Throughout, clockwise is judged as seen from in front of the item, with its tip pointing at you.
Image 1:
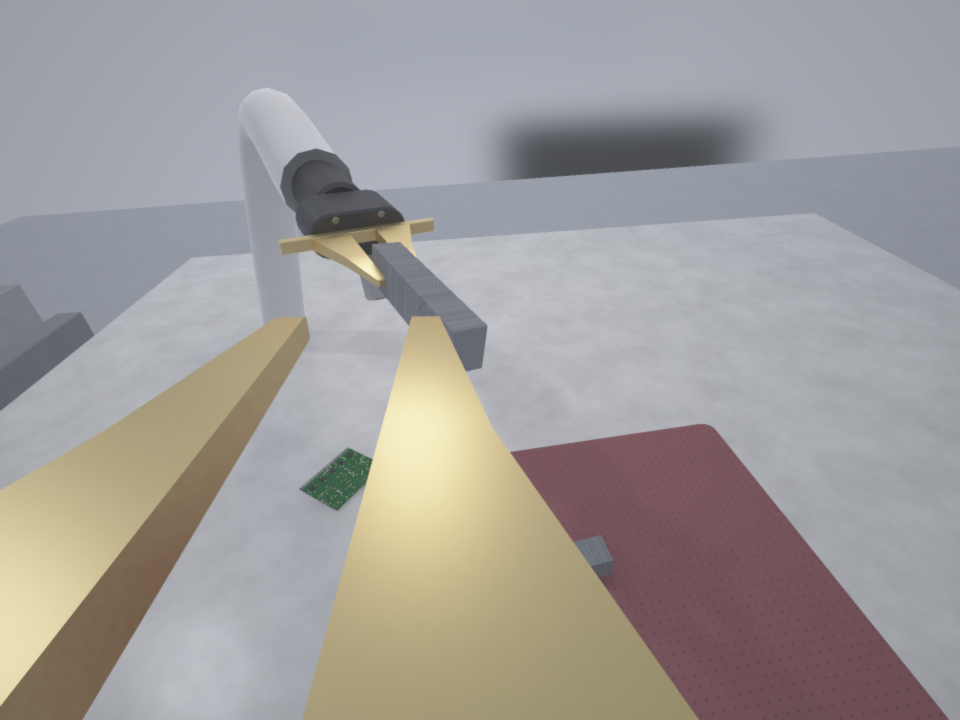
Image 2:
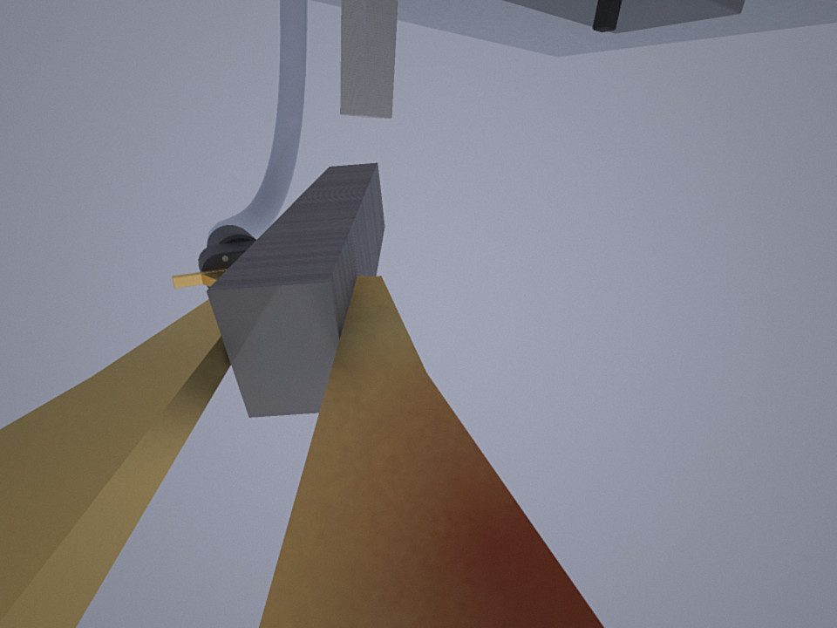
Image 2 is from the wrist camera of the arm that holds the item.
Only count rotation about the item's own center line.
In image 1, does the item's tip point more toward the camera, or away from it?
Toward
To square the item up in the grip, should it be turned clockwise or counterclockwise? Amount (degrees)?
Counterclockwise, 4°
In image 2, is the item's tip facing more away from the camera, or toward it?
Away
